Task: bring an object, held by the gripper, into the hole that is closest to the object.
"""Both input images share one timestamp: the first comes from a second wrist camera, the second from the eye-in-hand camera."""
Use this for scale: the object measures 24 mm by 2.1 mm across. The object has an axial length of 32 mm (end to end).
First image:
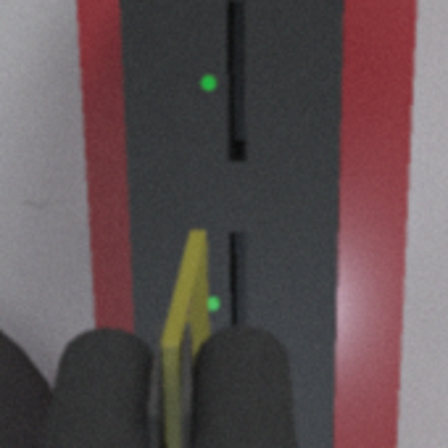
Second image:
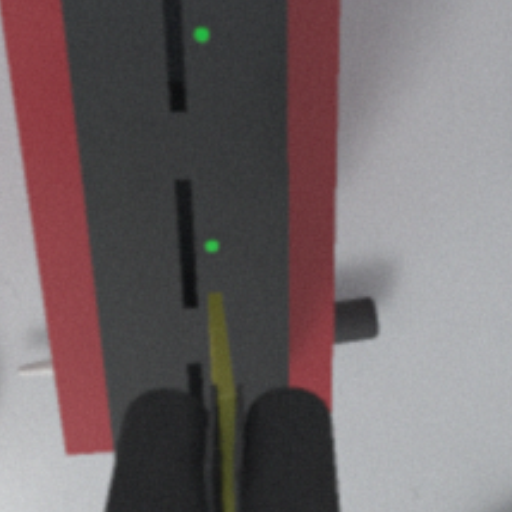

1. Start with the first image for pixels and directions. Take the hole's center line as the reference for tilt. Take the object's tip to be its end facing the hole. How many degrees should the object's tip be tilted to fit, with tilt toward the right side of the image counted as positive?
2°
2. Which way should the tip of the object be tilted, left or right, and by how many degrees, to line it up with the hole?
Right, 2 degrees
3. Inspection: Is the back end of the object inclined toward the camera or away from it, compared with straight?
The back end is inclined 6° away from the camera.
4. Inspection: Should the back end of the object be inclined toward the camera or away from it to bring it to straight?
The back end should be inclined 6° toward the camera.
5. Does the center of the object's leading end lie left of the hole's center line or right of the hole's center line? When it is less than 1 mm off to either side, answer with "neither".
left
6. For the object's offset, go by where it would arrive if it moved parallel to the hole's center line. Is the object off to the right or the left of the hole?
It's off to the left.
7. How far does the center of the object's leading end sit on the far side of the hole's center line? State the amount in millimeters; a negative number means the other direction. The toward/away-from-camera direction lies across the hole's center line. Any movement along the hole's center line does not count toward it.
-7.6
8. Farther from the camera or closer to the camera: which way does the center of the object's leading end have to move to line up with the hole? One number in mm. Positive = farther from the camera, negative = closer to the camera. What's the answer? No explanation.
7.6
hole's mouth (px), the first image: (238, 303)
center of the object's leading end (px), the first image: (201, 305)
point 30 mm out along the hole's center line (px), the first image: (220, 384)
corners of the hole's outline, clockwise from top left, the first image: (229, 231), (246, 232), (247, 372), (230, 372)
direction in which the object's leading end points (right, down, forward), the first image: [0.01, -0.50, 0.87]
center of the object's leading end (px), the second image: (218, 361)
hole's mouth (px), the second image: (186, 246)
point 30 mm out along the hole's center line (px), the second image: (195, 345)
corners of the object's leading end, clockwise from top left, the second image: (207, 292), (221, 291), (227, 425), (214, 426)
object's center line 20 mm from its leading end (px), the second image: (225, 426)
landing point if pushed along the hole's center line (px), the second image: (210, 289)
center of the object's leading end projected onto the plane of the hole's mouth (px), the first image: (216, 252)
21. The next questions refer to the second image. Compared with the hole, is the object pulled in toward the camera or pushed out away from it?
Pushed out
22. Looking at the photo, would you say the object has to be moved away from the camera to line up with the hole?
No
